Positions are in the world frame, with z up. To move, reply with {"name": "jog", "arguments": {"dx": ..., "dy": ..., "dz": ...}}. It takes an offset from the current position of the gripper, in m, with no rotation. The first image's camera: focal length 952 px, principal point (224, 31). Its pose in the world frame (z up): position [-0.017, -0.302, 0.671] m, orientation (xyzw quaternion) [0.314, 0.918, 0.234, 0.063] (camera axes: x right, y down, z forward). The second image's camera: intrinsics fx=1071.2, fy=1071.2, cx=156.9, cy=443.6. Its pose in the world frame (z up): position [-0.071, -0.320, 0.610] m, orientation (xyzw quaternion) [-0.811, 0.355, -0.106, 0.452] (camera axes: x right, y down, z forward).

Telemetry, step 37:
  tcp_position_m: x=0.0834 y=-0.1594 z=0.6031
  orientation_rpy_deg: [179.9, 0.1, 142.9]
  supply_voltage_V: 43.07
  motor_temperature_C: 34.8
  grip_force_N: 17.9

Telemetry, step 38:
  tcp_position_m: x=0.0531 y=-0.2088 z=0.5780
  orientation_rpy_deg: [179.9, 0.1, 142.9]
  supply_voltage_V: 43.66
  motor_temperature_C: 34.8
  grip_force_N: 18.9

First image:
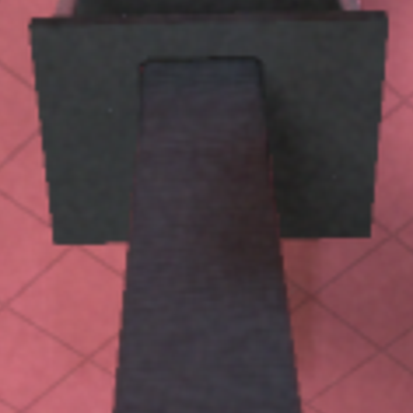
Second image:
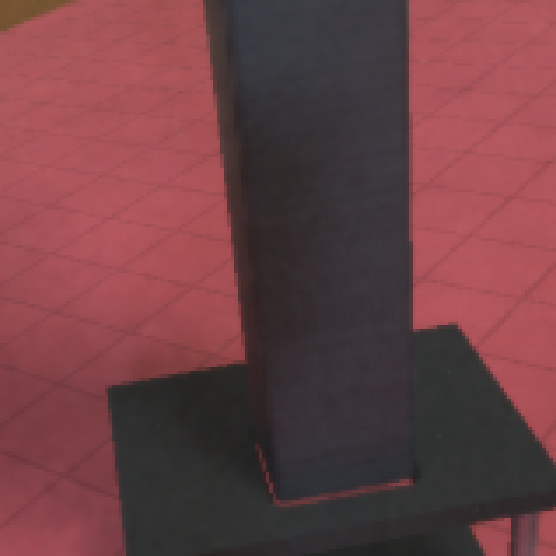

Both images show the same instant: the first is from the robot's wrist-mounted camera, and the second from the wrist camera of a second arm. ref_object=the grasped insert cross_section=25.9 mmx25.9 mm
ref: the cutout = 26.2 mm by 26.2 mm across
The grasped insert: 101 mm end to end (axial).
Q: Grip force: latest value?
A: 18.9 N
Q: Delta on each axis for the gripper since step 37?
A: x=-0.0303 y=-0.0494 z=-0.0251
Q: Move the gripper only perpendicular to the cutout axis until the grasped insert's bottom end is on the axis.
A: {"name": "jog", "arguments": {"dx": 0.0000, "dy": 0.0000, "dz": 0.0000}}
